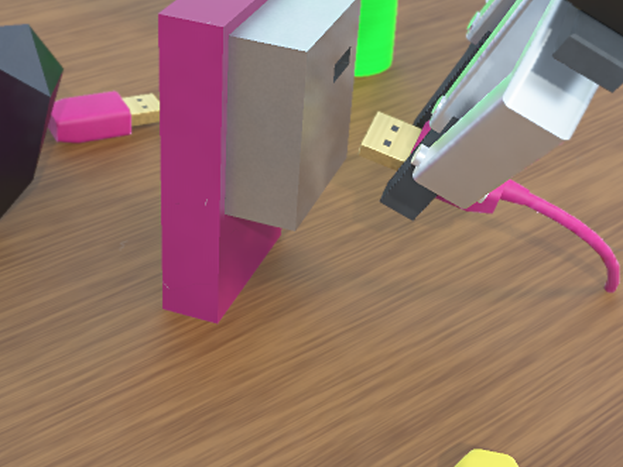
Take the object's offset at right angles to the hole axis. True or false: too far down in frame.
True
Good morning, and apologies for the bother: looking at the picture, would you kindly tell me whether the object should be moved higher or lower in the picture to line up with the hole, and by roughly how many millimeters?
Higher, by 14.7 mm
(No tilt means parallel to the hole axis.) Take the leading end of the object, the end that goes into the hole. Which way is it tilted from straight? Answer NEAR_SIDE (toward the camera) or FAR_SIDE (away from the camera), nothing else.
NEAR_SIDE
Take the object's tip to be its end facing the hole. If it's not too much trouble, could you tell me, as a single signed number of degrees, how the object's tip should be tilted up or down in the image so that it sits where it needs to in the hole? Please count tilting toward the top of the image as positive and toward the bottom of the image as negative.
-10°
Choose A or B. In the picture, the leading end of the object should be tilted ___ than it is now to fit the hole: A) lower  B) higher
A
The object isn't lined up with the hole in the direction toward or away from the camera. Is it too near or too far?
Too far
